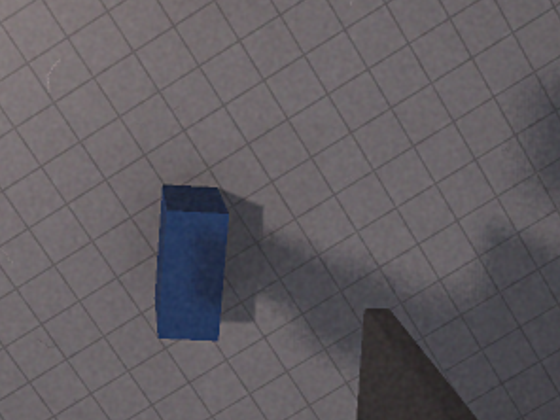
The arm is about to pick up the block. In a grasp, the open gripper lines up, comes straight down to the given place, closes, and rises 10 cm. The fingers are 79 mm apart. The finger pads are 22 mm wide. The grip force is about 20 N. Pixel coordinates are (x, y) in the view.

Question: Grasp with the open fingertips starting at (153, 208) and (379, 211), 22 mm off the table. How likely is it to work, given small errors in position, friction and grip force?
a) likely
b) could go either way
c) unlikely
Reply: b
